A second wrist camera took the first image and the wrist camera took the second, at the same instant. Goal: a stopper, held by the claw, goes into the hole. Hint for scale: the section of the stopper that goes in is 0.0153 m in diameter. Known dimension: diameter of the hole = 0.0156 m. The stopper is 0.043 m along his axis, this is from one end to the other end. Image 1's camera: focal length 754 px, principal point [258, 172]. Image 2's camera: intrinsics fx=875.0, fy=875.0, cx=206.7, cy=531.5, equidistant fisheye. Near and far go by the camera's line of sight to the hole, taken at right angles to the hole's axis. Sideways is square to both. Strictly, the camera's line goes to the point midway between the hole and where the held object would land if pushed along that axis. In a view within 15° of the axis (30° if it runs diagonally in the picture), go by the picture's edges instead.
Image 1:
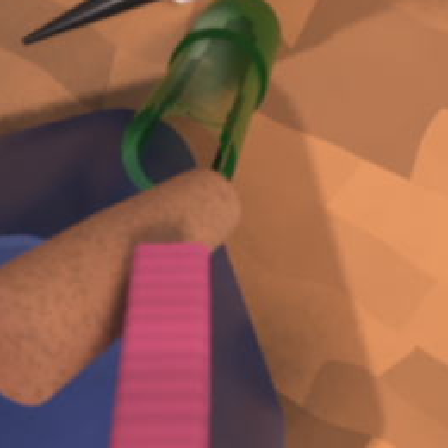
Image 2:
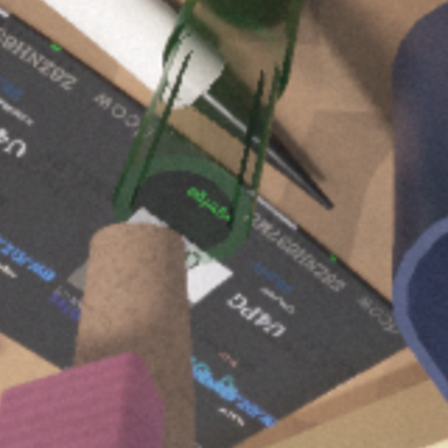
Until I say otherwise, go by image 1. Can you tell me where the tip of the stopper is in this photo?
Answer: [208, 203]

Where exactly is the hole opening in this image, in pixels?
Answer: [178, 155]

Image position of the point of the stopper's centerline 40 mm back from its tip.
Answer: [21, 332]

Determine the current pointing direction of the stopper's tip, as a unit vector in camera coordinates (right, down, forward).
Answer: [0.49, -0.35, 0.80]

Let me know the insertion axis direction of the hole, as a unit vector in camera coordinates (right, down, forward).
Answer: [0.10, -0.41, 0.90]

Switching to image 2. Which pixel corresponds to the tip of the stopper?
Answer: [138, 244]

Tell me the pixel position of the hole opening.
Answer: [182, 212]

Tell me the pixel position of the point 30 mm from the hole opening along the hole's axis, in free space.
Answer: [141, 357]

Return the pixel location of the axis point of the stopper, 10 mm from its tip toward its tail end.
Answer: [135, 315]

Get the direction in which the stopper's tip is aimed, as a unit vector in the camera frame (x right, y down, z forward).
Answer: [0.01, -0.99, 0.15]

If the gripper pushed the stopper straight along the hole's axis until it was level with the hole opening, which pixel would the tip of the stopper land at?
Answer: [163, 168]

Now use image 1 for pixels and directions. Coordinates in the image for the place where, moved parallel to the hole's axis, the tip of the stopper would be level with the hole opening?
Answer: [223, 159]

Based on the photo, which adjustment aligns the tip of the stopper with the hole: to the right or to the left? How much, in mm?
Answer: left, 7.7 mm

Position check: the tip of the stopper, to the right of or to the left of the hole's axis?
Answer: right

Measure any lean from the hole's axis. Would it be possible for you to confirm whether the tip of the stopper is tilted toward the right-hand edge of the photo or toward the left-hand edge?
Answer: It is tilted toward the right-hand edge.
